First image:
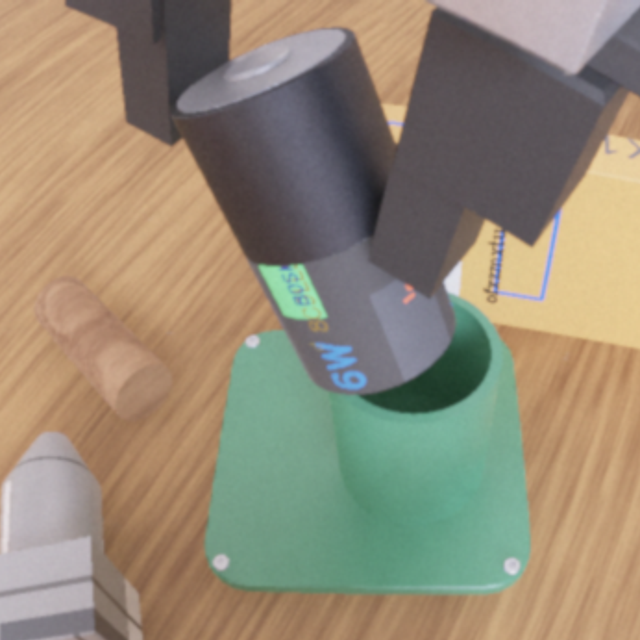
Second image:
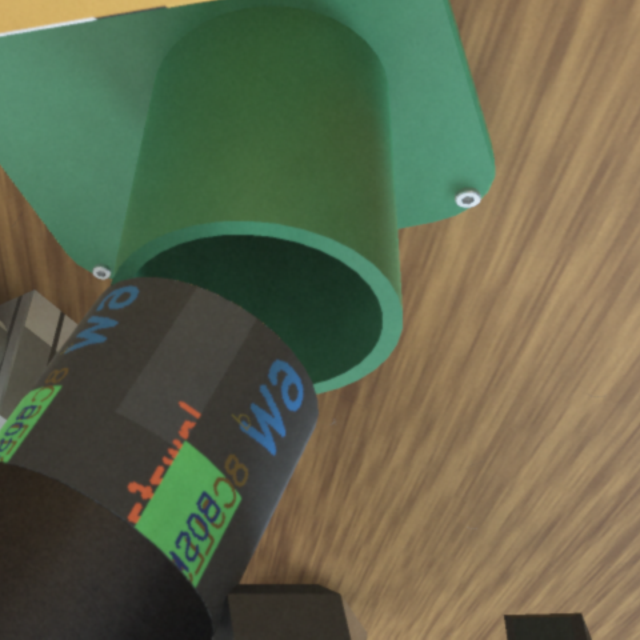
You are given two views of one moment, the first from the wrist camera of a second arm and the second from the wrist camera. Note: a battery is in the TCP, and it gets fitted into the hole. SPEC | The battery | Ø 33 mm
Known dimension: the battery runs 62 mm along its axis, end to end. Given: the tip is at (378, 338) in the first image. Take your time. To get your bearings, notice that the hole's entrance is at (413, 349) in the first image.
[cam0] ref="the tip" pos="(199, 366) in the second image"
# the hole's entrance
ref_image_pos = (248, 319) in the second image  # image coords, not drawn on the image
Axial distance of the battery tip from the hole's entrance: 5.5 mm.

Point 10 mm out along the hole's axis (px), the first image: (413, 317)
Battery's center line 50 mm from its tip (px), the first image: (284, 122)
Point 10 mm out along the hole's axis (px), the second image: (243, 381)
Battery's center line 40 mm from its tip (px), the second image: (41, 624)
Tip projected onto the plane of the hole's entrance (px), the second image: (203, 334)
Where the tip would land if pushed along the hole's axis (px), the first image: (379, 355)

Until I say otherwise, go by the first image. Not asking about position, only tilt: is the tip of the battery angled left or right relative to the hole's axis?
Right

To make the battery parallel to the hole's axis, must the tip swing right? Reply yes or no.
No

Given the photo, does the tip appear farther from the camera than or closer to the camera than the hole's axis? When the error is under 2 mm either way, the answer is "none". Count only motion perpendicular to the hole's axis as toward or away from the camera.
none

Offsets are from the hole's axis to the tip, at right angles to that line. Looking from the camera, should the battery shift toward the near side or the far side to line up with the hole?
Far side

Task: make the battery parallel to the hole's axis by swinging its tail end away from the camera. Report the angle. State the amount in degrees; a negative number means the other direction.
-11
